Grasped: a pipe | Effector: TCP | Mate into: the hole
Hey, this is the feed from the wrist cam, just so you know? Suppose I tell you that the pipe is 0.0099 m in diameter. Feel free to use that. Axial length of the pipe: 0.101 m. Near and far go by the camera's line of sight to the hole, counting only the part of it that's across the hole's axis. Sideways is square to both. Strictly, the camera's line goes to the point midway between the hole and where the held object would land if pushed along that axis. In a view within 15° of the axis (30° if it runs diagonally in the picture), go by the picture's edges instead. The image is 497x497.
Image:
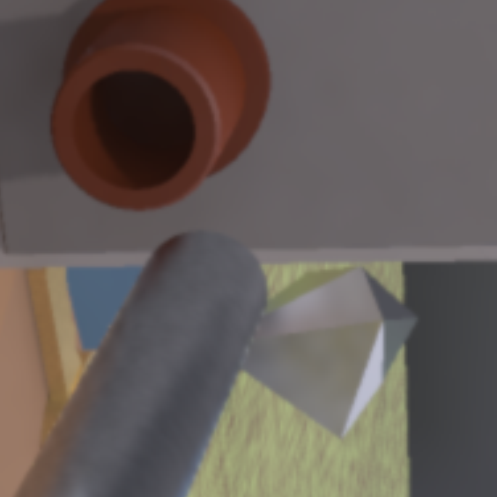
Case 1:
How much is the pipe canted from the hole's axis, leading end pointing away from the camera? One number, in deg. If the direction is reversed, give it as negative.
0

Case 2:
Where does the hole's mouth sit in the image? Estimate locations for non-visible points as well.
[133, 130]

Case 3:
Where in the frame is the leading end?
[203, 290]

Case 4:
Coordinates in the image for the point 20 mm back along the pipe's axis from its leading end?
[149, 401]

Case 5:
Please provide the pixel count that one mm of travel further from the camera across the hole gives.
10.8

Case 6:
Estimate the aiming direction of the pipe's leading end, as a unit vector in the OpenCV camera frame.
[0.35, -0.48, 0.80]

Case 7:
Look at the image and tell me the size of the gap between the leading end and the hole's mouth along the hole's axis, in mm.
25.0 mm

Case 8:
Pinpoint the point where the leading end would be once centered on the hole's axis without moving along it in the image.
[64, 233]

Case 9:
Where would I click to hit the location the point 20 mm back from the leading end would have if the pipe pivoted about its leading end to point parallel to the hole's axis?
[149, 401]

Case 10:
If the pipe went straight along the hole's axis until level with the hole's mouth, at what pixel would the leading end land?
[257, 180]
